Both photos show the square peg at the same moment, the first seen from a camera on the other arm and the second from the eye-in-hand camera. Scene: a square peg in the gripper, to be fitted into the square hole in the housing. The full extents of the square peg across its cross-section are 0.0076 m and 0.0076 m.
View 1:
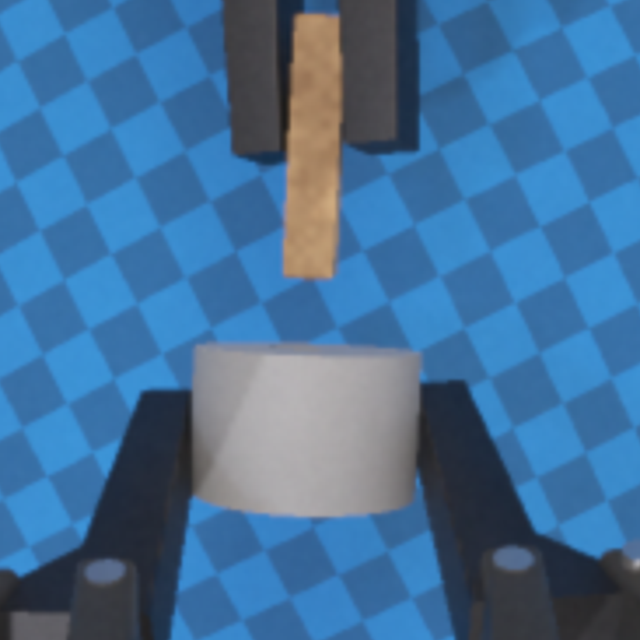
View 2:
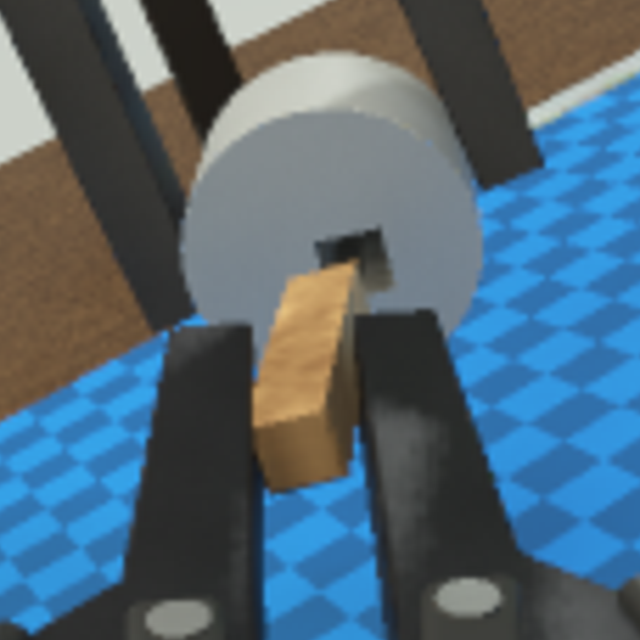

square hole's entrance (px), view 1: (295, 347)
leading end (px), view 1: (310, 277)
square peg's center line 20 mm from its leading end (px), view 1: (316, 147)
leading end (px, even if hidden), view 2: (332, 300)
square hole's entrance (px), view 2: (355, 265)
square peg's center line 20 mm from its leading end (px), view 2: (316, 367)
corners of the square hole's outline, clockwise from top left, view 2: (314, 242), (380, 227), (396, 288), (331, 303)
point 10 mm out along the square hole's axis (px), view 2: (353, 301)
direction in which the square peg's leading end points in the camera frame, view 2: [0.09, -0.35, 0.93]
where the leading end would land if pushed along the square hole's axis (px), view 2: (335, 260)
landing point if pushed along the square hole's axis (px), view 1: (307, 348)
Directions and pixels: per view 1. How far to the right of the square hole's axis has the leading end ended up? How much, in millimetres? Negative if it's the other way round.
2
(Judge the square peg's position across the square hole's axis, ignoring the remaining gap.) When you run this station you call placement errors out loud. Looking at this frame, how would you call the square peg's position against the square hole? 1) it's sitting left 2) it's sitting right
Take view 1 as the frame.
2
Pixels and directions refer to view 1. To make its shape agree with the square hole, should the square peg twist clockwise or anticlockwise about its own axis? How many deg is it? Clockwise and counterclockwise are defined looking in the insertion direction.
3° clockwise
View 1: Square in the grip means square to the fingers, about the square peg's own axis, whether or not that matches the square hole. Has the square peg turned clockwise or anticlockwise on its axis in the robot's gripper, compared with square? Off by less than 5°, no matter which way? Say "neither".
anticlockwise
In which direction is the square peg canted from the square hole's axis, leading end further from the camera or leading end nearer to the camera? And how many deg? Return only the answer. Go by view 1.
6° further
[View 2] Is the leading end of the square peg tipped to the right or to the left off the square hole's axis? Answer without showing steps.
right
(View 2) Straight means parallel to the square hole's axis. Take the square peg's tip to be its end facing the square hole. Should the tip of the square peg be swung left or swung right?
It should be swung left.
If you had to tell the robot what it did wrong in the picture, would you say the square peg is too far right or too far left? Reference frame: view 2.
I'd say it's too far left.
